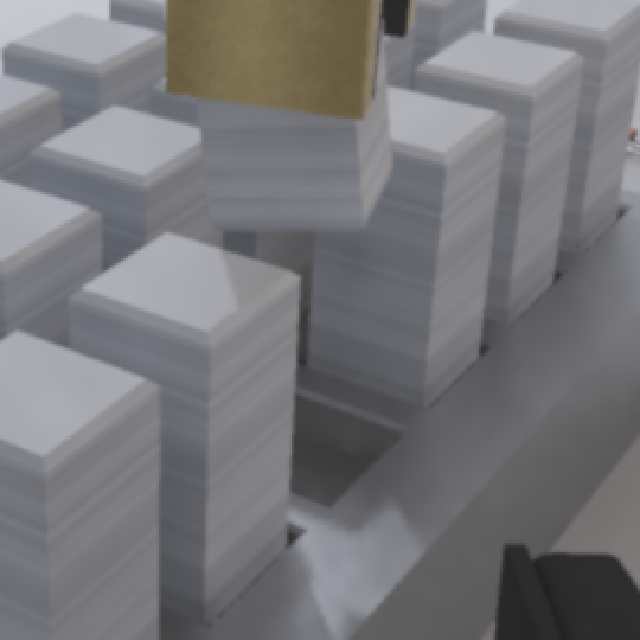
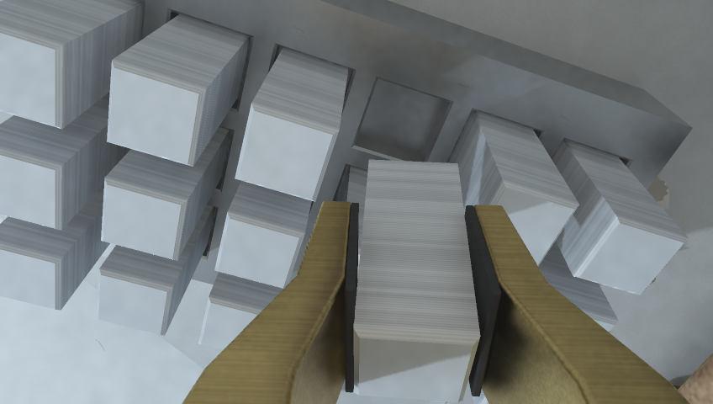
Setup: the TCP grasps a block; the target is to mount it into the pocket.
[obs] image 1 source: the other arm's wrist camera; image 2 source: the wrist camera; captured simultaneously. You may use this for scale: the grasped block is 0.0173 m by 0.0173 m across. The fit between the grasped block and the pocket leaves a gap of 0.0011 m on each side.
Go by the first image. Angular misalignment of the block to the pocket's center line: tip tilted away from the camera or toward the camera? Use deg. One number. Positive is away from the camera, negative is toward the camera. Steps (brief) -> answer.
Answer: If it were straight, the block would be seen about 64° from end-on
It's seen about 68° from end-on
Its rear end leans 68 - 64 = 4° away from the camera, so its tip points toward the camera
Final answer: -4
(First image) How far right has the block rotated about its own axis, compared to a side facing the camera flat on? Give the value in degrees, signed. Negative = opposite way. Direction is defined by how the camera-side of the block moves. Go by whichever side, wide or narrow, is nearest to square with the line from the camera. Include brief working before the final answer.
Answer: Across its tip, its midline runs from [240, 204] to [371, 204]
Square to the camera, that would run from [238, 211] to [372, 197]
So it's rolled about 15° left
Final answer: -15
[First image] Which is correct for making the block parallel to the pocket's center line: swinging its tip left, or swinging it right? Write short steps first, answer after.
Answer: Tip at [305, 204]
10 mm back along its center line: [297, 122]
If it were straight, that would be at [309, 123]
The difference has a component of 12.4 px left
At about 8.99 px/mm, that's 12.4 / 8.99 = 1.4 mm
Its rear end leans asin(1.4 / 10) = 8° that way, so its tip points right
Final answer: Left
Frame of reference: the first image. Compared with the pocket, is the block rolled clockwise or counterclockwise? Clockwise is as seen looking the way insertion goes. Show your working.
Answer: Across its tip, its midline runs from [240, 204] to [371, 204]
Matched to the pocket, that would run from [248, 197] to [364, 212]
So it's rolled about 17° counterclockwise
Final answer: Counterclockwise
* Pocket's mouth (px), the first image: [297, 438]
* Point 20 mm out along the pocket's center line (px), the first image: [305, 299]
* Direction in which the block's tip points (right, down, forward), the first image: [0.14, 0.90, 0.42]
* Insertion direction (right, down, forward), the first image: [0.01, 0.87, 0.49]
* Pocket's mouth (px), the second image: [401, 125]
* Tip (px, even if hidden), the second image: [410, 192]
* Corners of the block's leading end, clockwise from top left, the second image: [373, 160], [452, 164], [443, 221], [371, 217]
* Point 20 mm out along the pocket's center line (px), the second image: [404, 161]
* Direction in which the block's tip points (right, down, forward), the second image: [0.08, -0.65, 0.76]
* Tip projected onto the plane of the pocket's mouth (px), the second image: [403, 127]
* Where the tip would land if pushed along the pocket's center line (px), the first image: [292, 440]
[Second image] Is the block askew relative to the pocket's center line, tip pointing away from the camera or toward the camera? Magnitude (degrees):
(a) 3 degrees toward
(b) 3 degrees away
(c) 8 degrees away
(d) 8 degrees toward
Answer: d
